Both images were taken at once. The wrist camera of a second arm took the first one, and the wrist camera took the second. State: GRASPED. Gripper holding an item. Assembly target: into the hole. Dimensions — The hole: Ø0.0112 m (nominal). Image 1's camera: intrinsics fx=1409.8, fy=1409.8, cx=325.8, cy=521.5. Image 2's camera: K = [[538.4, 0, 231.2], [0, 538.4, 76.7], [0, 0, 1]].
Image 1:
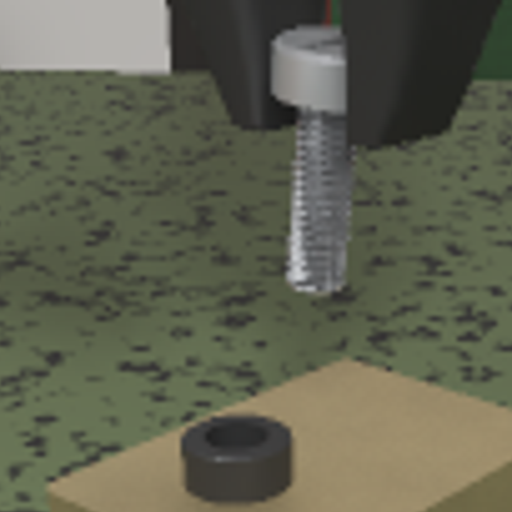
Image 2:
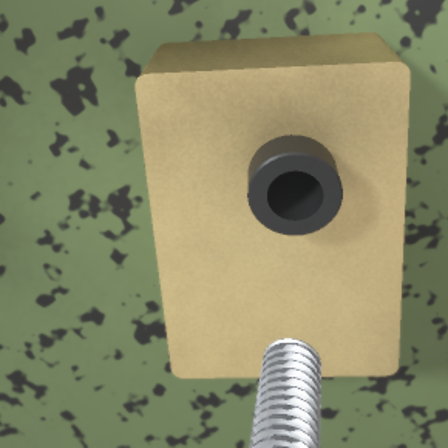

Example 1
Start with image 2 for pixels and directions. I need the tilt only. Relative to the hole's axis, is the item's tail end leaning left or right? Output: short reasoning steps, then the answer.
Tip at [292, 359]
10 mm back along its center line: [287, 413]
If it were straight, that would be at [296, 414]
The difference has a component of 8.6 px left
At about 6.68 px/mm, that's 8.6 / 6.68 = 1.3 mm
Its tail end leans asin(1.3 / 10) = 7° that way, so its tip points right
Final answer: Left
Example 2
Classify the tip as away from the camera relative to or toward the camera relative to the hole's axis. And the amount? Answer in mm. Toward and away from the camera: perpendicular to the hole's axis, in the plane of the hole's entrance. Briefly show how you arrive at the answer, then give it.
Image 2: tip at [292, 359], hole at [295, 196]
Image 1: tip at [315, 283], hole at [236, 435]
Let g be the gap along the axis, d the offset away from image 2's camera, and s the offset to the right in image 2
s ≈ -3.5 mm
In image 2 it looks 26.5 mm out along the axis: 0.51 g + 0.86 d + 0.03 s = 26.5
In image 1 it looks 25.1 mm out along the axis: 0.91 g + 0.3 d + 0.28 s = 25.1
Solving: g = 22.9 mm, d = 17.3 mm
Final answer: Away, 17.3 mm
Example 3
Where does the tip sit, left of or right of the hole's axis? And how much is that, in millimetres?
Left, 3.5 mm
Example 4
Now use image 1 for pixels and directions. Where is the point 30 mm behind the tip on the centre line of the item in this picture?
[329, 106]
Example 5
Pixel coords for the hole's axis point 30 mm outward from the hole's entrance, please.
[228, 263]
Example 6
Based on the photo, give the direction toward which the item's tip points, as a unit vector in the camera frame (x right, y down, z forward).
[-0.08, 0.83, 0.54]
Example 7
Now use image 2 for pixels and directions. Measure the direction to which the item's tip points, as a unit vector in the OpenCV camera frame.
[0.17, -0.31, 0.93]
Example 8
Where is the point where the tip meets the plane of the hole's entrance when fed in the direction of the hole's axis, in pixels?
[285, 270]
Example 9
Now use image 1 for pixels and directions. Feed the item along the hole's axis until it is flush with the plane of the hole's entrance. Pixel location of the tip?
[316, 408]
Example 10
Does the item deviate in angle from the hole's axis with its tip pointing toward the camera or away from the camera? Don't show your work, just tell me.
Away
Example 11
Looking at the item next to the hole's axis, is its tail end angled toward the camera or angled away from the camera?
Toward
